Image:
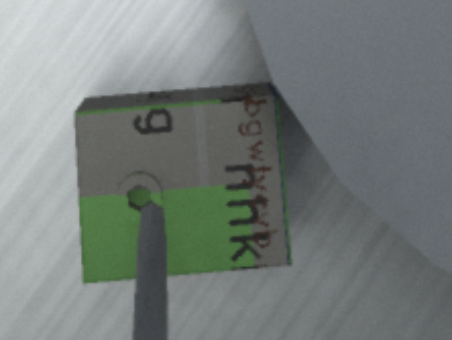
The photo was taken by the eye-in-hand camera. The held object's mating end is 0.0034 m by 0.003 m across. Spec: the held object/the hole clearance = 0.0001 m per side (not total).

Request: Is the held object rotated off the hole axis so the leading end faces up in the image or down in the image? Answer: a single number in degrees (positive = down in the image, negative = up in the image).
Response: -5.3

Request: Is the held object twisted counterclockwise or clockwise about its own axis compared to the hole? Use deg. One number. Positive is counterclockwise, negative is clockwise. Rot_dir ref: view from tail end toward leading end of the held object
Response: -3.0

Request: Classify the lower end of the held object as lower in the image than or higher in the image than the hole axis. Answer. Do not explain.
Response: Higher

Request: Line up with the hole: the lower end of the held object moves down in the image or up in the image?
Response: Down
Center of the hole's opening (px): (139,197)
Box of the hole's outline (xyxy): [127, 184, 151, 211]
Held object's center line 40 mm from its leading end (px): (150,329)

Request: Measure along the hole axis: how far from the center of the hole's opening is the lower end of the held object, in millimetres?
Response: Unclear from nearly end-on: about 8 to 30 mm. A side view would settle it.
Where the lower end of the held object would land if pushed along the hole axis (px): (156,190)
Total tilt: 5.5°
